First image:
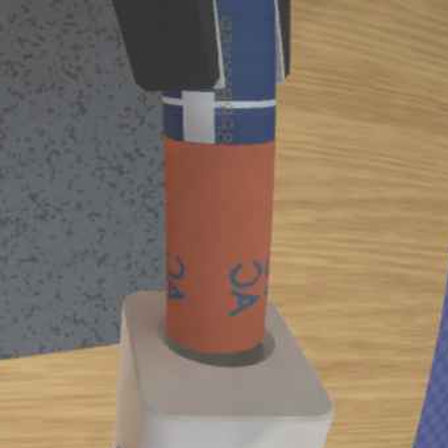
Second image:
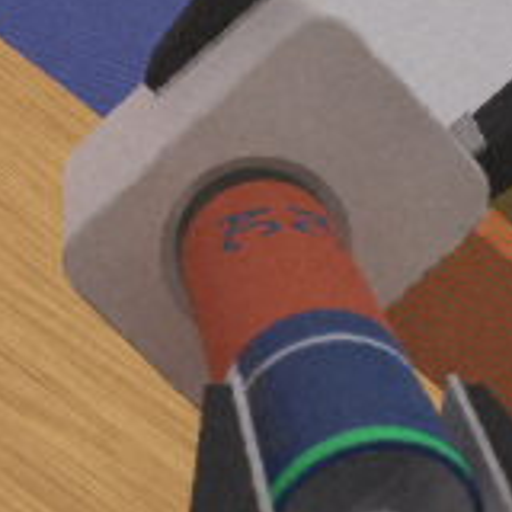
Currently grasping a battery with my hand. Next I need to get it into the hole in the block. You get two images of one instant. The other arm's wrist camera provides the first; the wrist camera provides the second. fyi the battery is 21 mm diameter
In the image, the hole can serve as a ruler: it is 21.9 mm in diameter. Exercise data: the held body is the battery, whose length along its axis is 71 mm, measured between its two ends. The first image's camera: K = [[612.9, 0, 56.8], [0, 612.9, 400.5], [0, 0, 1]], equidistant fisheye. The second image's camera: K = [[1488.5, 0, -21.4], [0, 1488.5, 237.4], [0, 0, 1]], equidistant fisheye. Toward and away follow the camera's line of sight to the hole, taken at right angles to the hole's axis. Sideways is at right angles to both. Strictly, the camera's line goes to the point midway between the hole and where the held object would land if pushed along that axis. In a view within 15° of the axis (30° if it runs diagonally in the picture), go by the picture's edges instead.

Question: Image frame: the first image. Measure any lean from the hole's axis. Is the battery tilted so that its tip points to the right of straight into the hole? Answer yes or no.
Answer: yes
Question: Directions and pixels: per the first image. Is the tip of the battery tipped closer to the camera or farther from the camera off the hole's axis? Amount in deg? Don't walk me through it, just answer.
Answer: 1 degree closer
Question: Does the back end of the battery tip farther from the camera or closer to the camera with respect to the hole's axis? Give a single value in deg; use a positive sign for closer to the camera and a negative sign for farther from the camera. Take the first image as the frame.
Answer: -1
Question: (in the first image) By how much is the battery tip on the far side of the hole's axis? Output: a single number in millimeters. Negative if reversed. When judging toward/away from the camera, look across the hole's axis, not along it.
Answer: -0.2
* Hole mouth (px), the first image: (216, 334)
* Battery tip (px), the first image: (215, 330)
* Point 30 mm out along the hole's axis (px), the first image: (235, 199)
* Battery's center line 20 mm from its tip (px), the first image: (218, 241)
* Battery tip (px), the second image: (259, 255)
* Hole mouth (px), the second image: (256, 251)
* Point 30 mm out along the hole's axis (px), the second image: (288, 326)
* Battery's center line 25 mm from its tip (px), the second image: (292, 334)
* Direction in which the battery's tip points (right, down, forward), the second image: [0.02, -0.36, 0.93]
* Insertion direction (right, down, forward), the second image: [0.06, -0.27, 0.96]
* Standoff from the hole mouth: 1.0 mm
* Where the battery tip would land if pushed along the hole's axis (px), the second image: (259, 253)
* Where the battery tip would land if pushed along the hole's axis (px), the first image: (214, 334)
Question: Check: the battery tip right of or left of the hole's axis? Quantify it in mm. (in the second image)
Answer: 0.2 mm right
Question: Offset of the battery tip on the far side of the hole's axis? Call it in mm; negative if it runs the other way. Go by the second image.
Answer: 0.4
